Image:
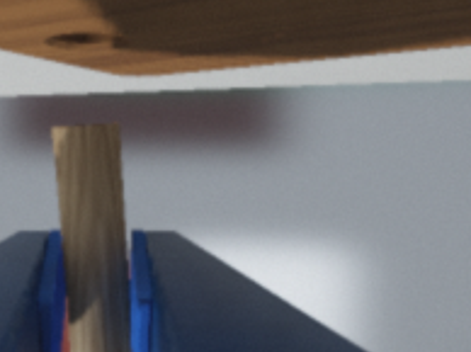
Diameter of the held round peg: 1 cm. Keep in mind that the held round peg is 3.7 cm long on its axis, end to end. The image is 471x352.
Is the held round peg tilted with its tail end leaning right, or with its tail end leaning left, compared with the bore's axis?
Right

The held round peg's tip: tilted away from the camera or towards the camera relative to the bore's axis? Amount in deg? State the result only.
Towards, 4°

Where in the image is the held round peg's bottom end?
(85, 125)

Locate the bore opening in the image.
(87, 42)

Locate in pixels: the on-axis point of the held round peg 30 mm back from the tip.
(99, 319)

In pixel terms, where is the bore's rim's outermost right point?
(124, 42)

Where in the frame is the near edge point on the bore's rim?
(87, 34)

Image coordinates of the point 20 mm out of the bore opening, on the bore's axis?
(88, 182)

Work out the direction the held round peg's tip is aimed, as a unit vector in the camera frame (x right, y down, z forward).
[-0.07, -0.98, -0.20]

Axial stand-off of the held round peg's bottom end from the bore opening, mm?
11.6 mm

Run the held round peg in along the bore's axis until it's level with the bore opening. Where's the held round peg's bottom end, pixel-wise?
(85, 43)
